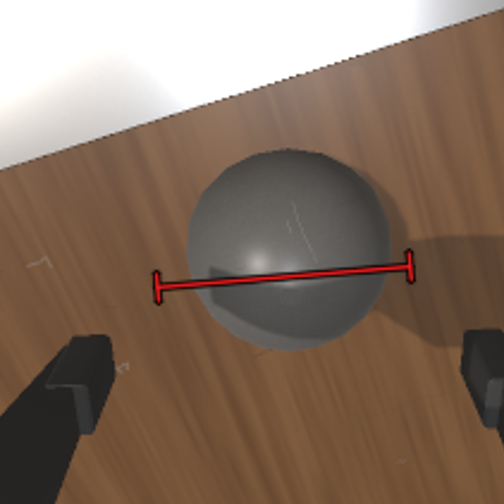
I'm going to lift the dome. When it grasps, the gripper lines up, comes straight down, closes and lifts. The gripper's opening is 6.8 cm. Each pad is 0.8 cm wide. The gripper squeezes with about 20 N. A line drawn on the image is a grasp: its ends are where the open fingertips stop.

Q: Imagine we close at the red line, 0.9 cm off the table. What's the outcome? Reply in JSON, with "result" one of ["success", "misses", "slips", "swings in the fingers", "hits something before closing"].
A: {"result": "success"}
